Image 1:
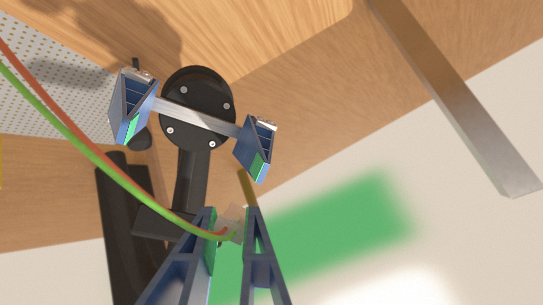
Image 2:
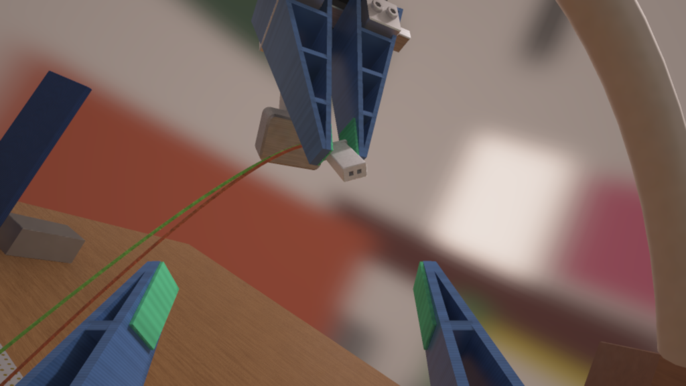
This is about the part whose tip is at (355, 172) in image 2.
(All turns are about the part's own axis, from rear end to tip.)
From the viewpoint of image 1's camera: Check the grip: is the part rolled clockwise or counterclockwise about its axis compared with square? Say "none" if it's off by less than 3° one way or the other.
clockwise

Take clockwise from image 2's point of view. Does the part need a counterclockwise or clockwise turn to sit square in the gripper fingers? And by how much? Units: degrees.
clockwise, 24.9°

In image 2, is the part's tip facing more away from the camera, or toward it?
toward
